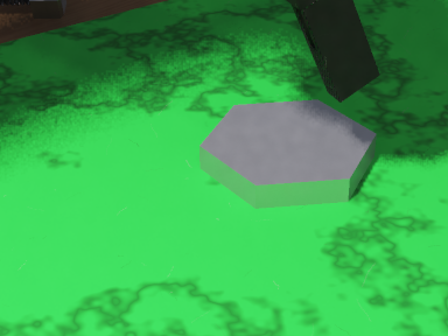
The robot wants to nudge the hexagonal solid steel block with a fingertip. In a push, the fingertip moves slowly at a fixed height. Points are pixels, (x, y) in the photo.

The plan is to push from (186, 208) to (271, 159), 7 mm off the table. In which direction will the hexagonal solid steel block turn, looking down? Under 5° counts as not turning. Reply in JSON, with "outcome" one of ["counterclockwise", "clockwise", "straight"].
{"outcome": "straight"}
